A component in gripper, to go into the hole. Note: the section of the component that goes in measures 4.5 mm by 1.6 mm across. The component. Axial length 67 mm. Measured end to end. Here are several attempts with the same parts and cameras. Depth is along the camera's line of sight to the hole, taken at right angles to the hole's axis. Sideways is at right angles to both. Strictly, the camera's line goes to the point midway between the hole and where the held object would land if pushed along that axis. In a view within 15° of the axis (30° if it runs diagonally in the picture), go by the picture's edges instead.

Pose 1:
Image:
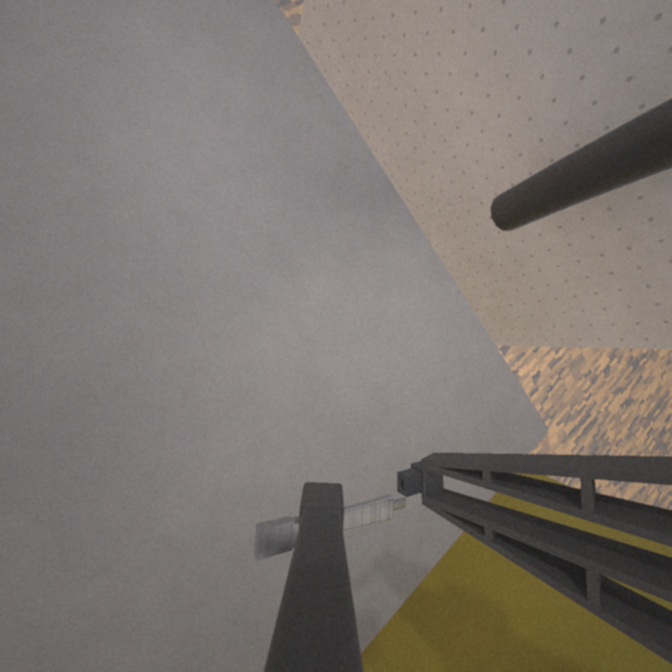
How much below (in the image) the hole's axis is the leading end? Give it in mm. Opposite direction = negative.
+7

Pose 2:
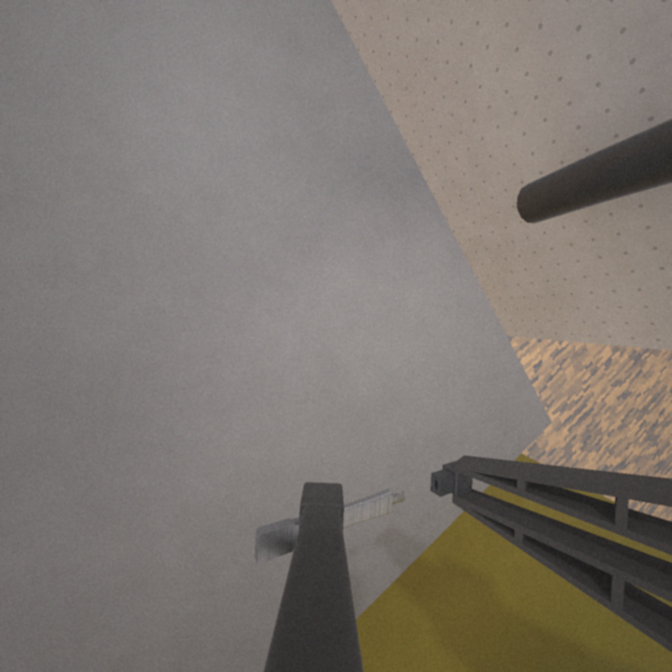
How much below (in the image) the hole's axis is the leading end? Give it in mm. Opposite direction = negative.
0

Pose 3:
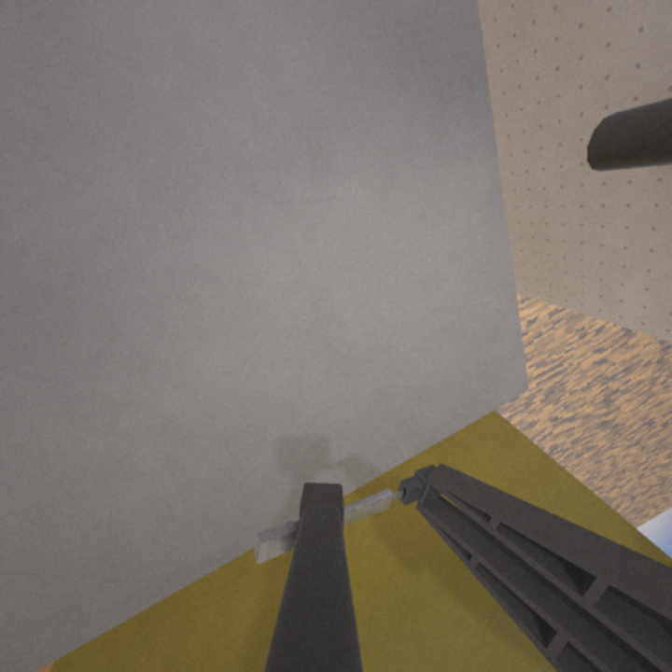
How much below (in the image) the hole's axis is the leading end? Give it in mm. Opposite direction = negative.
0

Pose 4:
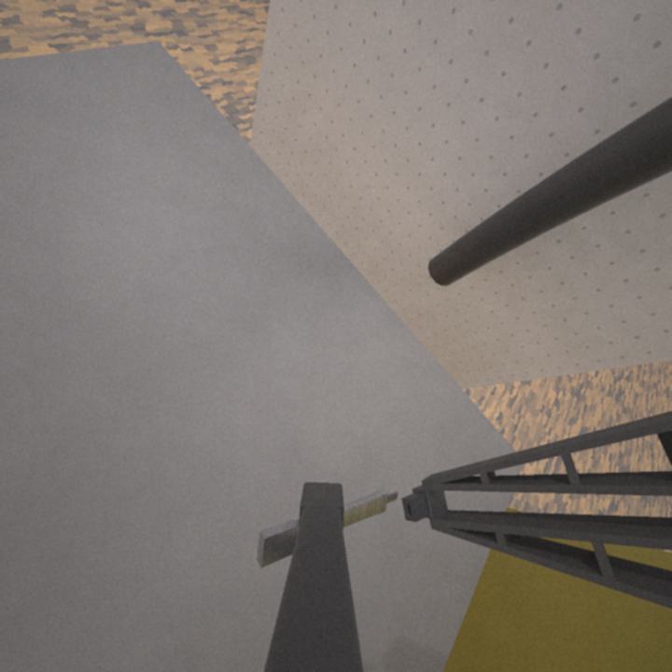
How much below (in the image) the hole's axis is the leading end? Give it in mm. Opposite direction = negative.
-7

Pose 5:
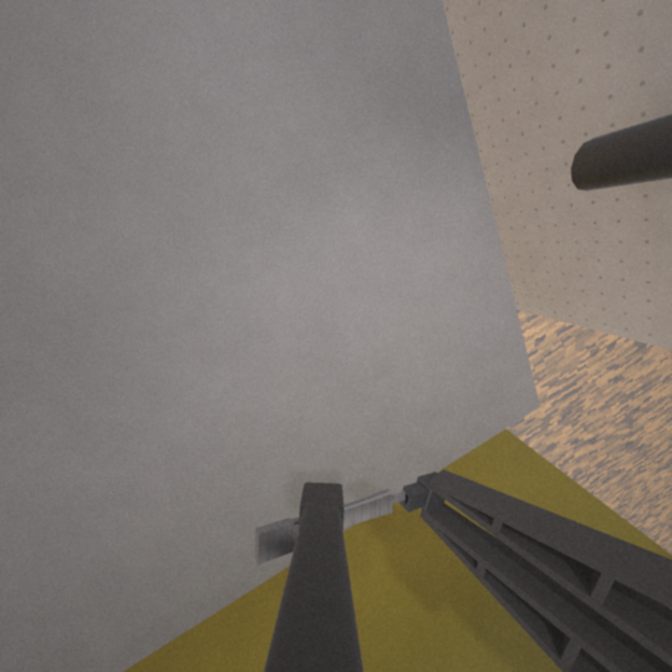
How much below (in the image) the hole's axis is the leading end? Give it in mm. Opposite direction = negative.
-2

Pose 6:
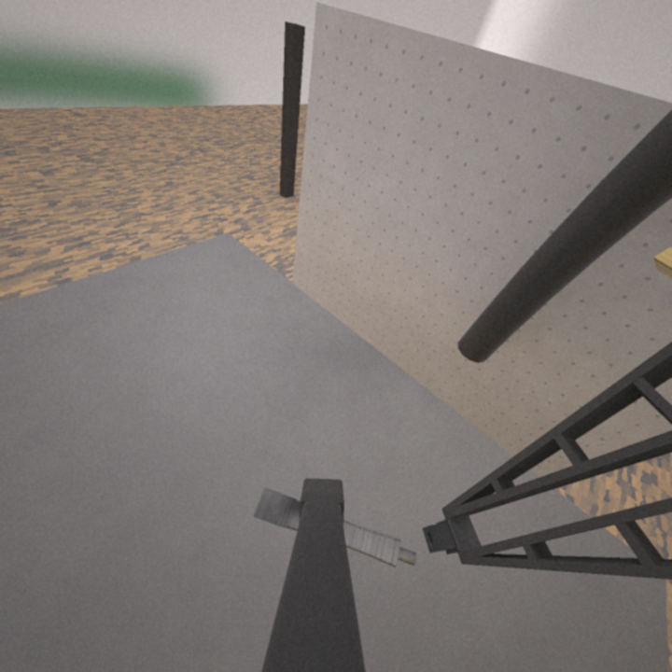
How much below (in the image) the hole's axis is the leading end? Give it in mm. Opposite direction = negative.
+6
